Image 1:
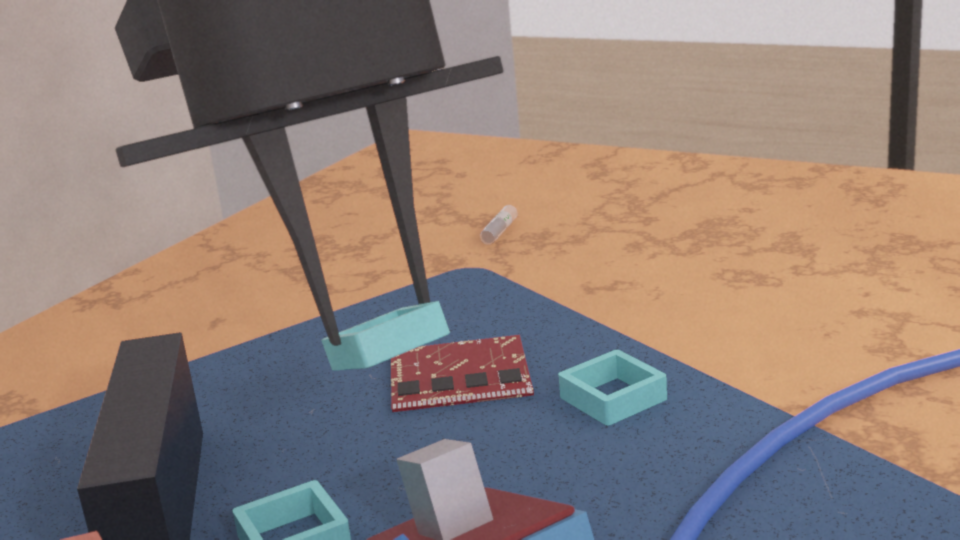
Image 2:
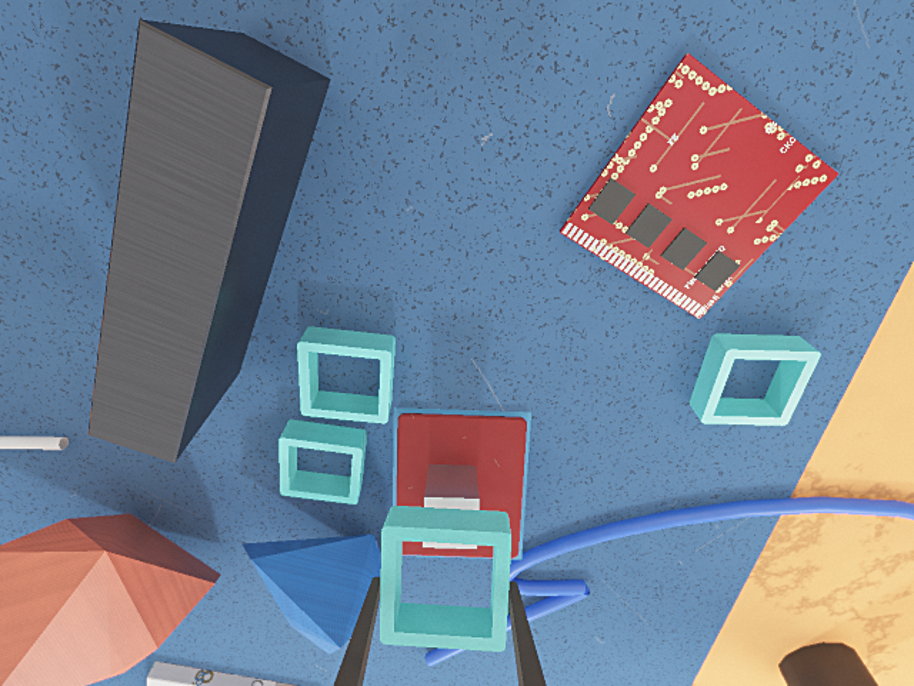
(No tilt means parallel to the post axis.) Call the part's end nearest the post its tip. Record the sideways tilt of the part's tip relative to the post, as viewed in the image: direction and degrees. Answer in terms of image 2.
Right, 2°
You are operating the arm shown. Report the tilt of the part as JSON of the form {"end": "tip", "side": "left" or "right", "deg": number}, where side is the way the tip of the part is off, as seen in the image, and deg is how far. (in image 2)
{"end": "tip", "side": "right", "deg": 2}
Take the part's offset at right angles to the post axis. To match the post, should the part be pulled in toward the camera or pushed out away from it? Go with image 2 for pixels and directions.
Pushed out
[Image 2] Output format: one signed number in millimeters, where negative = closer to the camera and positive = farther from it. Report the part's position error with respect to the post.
-8.3
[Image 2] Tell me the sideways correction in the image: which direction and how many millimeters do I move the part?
Right, 0.8 mm
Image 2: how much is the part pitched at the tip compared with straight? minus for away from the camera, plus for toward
-3°
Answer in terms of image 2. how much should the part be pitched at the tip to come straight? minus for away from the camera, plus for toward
+3°
